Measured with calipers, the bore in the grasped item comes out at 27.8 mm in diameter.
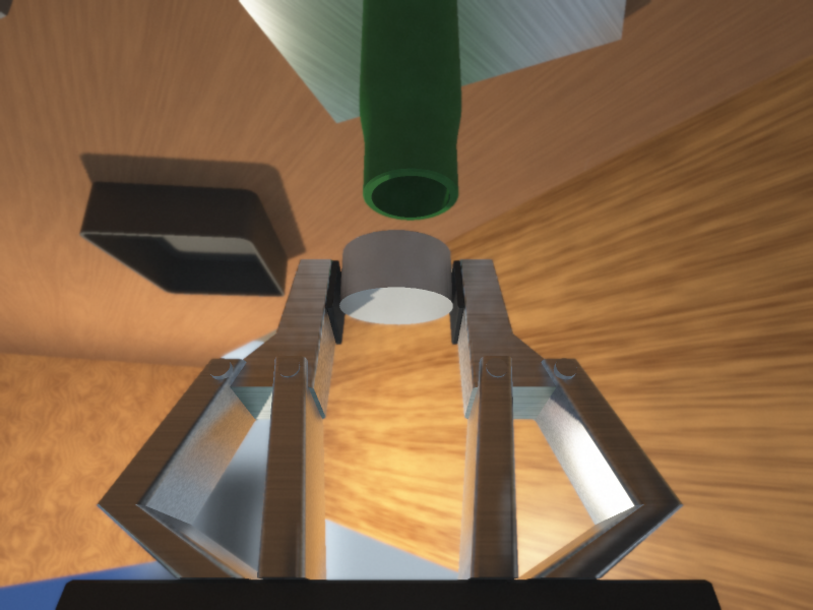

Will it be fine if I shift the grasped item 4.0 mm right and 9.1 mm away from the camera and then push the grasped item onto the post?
No. That move goes the wrong way. Swing the grasped item's tail end 3° away from the camera, pivoting on its leading end. Move the grasped item 4.0 mm right and 9.1 mm toward the camera. Then guide it straight on.
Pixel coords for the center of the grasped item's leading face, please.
[396, 256]
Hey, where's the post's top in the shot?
[410, 198]
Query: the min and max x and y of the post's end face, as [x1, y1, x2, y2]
[364, 171, 456, 220]
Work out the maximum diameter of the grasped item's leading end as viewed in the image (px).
107 px
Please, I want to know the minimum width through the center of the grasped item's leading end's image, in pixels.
48 px
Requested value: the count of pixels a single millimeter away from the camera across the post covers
1.9
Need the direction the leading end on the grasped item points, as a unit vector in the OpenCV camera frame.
[0.00, -0.94, 0.34]
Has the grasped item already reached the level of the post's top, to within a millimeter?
No
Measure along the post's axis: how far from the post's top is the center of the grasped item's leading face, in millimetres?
13.7 mm
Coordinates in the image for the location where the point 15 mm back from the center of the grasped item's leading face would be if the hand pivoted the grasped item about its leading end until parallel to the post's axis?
[396, 305]
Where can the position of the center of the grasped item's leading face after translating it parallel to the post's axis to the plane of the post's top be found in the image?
[397, 214]
